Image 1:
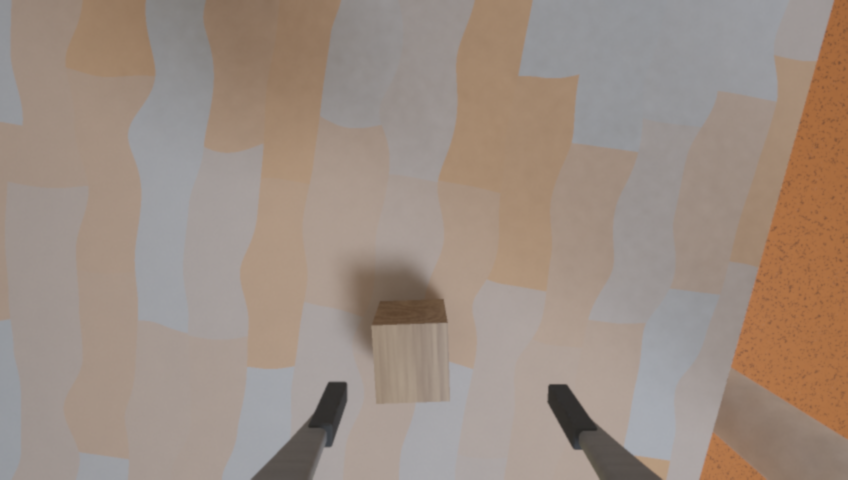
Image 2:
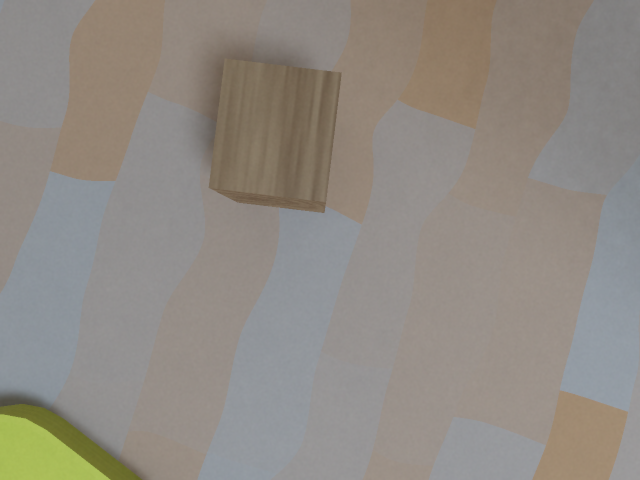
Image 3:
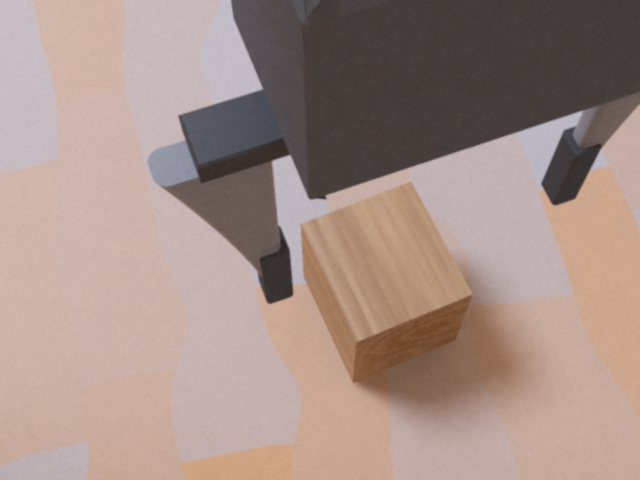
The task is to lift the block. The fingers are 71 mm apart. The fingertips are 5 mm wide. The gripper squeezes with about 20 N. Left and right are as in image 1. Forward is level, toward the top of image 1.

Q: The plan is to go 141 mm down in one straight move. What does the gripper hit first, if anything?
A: Nothing
